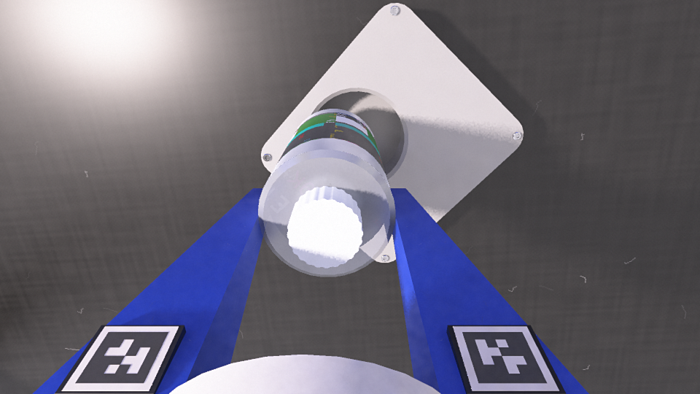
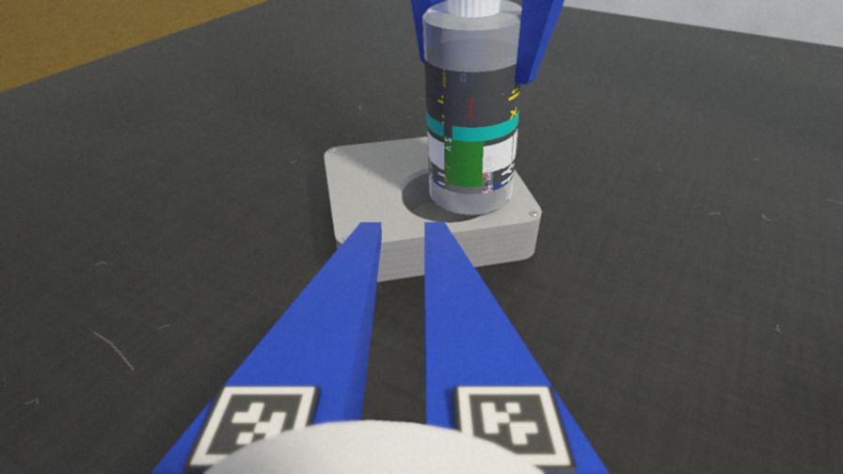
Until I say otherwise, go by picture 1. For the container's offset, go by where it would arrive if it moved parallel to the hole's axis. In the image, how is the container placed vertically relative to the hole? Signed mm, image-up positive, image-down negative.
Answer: -5 mm

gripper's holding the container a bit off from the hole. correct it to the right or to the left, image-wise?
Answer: to the right

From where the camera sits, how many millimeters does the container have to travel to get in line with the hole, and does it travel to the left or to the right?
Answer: 12 mm, to the right

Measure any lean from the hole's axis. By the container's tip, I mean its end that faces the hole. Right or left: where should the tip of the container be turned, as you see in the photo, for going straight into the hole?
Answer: right

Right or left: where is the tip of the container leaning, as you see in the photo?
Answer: left
